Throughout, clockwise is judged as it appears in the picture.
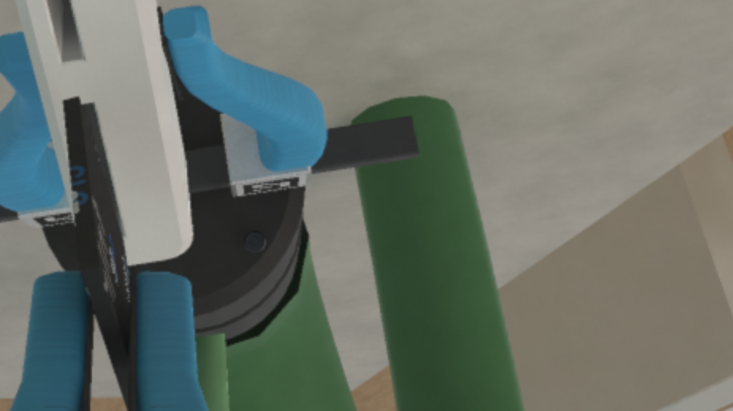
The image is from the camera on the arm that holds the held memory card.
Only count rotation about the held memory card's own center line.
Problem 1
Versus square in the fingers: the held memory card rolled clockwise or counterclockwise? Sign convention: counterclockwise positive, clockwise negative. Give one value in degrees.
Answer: 15
